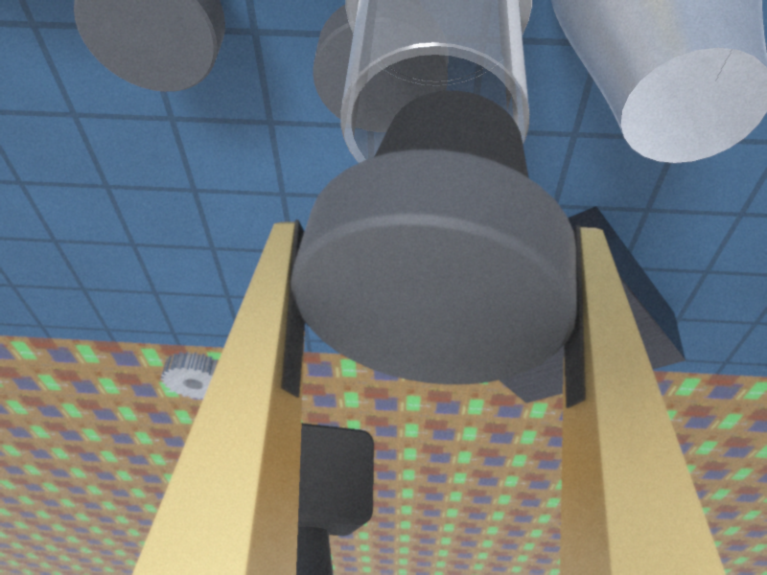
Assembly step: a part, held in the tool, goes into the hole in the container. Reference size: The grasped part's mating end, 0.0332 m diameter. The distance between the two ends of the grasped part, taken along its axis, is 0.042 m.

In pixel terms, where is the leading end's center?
(454, 146)
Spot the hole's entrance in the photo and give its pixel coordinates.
(433, 127)
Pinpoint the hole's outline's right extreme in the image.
(517, 127)
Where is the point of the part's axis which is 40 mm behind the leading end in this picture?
(429, 309)
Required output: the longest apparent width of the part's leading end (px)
135 px
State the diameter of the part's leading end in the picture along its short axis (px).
103 px
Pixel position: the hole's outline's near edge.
(434, 54)
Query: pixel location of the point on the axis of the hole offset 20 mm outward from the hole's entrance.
(431, 197)
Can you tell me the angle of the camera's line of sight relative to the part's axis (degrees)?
41°
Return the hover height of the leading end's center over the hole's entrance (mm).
4.9 mm
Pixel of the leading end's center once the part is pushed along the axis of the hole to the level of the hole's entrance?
(454, 130)
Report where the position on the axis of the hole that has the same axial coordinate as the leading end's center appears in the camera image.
(433, 143)
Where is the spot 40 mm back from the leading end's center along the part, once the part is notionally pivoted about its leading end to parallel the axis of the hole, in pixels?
(453, 309)
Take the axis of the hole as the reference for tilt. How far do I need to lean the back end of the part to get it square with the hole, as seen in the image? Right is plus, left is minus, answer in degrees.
6°
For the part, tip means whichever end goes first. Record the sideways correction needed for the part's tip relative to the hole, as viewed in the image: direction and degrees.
Left, 6°
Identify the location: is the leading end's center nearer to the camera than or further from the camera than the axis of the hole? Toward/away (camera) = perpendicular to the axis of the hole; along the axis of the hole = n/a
Further
